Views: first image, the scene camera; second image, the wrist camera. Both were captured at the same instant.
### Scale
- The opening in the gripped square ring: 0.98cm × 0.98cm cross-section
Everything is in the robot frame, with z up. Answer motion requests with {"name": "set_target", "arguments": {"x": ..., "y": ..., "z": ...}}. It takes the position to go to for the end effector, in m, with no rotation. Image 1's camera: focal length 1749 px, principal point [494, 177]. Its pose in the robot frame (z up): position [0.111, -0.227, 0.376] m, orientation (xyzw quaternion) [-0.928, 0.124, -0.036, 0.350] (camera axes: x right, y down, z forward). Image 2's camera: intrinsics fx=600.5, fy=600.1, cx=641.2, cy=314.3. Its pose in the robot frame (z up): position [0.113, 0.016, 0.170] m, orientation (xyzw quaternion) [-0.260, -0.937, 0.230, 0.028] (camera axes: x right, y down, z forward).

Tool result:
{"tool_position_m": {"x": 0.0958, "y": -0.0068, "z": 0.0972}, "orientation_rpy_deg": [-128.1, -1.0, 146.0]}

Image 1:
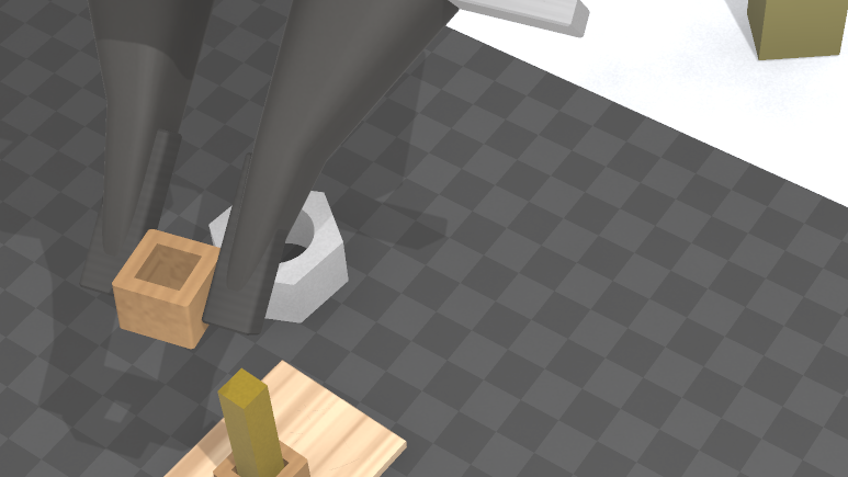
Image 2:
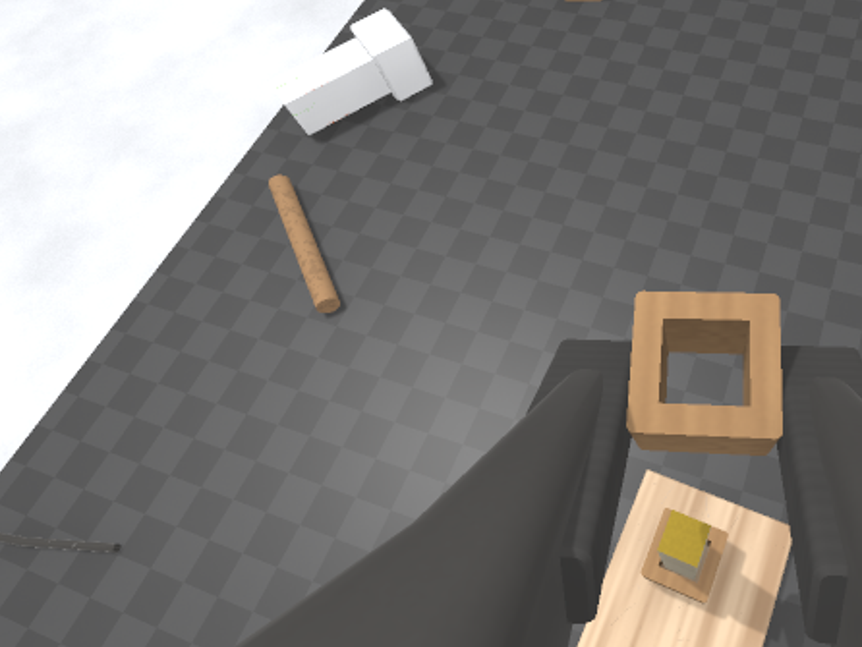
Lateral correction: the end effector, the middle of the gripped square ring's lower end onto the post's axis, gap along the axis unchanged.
{"name": "set_target", "arguments": {"x": 0.1053, "y": 0.0032, "z": 0.0972}}
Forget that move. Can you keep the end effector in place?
{"name": "set_target", "arguments": {"x": 0.0958, "y": -0.0068, "z": 0.0972}}
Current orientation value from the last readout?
[-128.1, -1.0, 146.0]
